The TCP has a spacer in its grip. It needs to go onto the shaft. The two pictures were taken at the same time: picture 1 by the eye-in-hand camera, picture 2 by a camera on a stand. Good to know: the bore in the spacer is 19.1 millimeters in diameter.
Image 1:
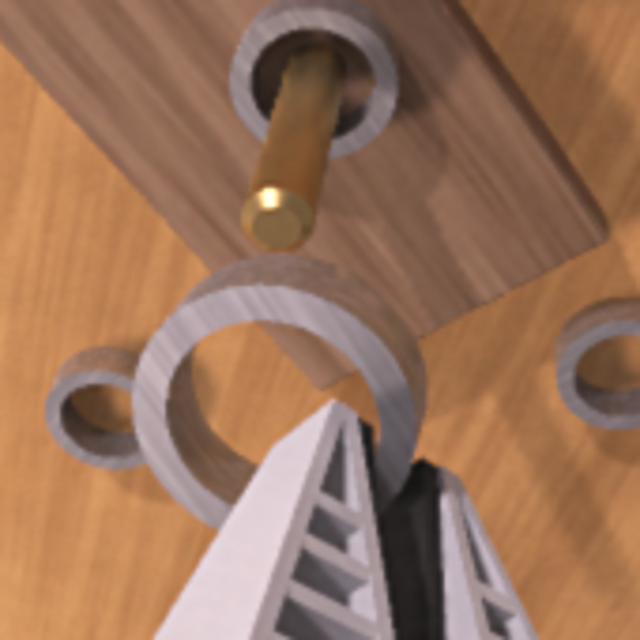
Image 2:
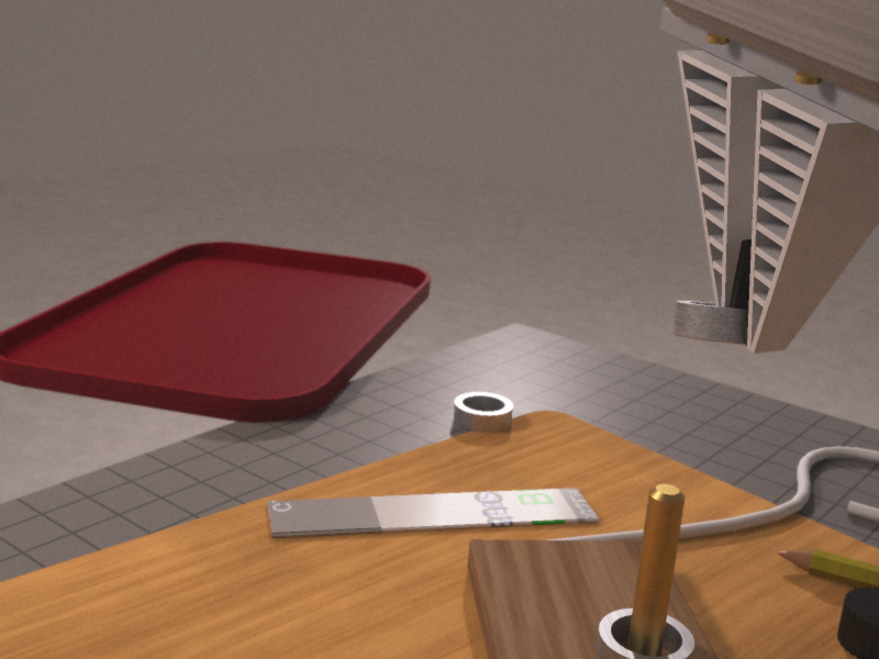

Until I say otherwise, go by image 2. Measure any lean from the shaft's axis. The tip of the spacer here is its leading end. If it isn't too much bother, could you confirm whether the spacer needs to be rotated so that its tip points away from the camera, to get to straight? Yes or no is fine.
Yes

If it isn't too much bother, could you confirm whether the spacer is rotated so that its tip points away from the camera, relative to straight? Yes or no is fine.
No

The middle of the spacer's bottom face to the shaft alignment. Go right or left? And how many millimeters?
Left, 8.3 mm

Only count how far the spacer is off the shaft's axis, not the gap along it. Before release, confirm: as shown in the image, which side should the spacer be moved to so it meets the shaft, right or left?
Left

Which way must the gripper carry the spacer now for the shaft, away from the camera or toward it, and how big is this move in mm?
Toward the camera, 5.1 mm.

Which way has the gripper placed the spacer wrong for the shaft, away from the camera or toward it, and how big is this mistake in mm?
Away from the camera, 5.1 mm.

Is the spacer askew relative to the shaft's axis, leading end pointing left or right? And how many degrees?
Right, 3°

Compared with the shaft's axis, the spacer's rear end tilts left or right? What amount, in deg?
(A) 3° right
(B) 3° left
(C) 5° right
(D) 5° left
B
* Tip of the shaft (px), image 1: [276, 227]
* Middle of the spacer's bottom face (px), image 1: [291, 383]
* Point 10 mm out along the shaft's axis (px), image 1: [265, 271]
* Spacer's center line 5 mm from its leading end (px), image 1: [279, 406]
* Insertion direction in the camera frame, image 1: [0.07, -0.70, 0.71]
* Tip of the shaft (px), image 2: [667, 489]
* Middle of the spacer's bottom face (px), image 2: [725, 339]
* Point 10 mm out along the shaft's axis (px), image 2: [673, 453]
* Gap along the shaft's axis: 40.3 mm
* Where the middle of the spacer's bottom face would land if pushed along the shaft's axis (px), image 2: [701, 486]
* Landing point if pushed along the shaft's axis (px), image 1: [331, 178]

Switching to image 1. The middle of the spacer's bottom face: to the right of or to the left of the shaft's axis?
Right

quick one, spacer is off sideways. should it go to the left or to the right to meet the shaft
to the left

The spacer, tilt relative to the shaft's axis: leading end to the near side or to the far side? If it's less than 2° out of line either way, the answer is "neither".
Far side

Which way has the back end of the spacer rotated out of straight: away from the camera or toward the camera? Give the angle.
Toward the camera, 11°
